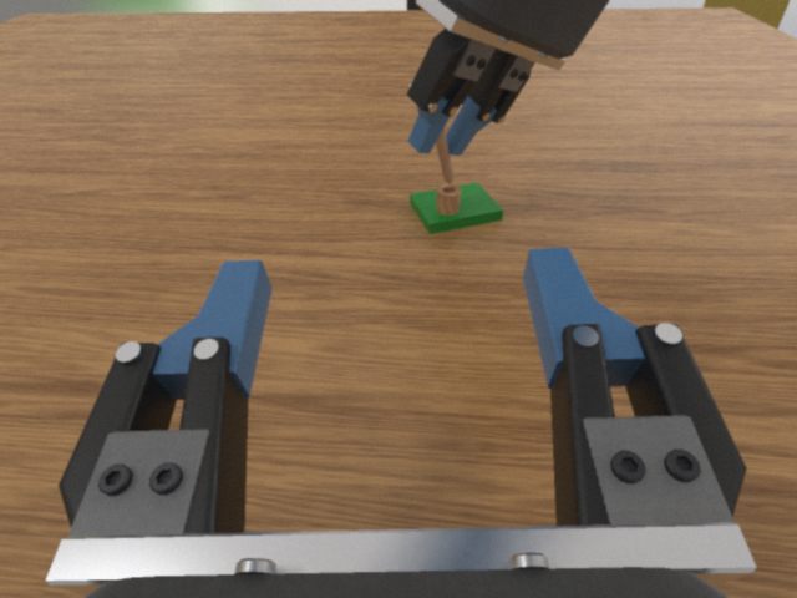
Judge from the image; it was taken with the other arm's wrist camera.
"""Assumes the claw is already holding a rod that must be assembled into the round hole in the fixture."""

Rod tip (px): [450, 182]
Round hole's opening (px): [448, 189]
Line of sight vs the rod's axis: 44°
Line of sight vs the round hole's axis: 62°
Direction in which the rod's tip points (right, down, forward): [0.24, 0.49, 0.84]
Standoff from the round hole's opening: 2 mm
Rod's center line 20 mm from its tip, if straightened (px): [451, 150]
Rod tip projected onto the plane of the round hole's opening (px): [449, 185]
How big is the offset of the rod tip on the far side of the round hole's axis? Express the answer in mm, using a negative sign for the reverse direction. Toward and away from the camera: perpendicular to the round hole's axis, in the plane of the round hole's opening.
4
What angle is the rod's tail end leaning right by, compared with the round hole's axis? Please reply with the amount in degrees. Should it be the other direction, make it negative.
-11
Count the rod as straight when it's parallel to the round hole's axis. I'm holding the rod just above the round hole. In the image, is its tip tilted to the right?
Yes
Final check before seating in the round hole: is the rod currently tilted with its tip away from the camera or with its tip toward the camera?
It is tilted with its tip 20° away from the camera.
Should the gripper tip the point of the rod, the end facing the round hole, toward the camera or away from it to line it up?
Toward the camera
